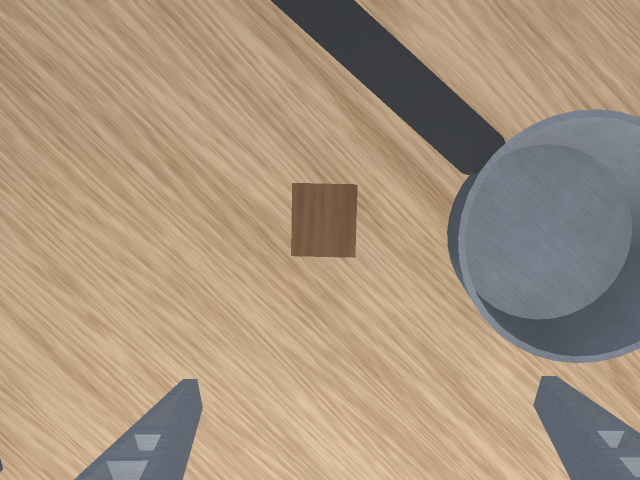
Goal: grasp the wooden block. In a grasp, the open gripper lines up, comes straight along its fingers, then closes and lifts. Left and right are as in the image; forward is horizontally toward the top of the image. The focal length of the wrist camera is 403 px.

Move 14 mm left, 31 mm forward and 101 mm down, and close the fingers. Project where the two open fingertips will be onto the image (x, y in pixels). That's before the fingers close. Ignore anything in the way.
[233, 234] and [402, 231]

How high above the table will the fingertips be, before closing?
42 mm

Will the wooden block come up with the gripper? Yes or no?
Yes

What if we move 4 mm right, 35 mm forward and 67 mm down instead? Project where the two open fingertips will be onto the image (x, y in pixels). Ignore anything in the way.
[259, 229] and [464, 227]

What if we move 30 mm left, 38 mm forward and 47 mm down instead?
[152, 226] and [385, 223]
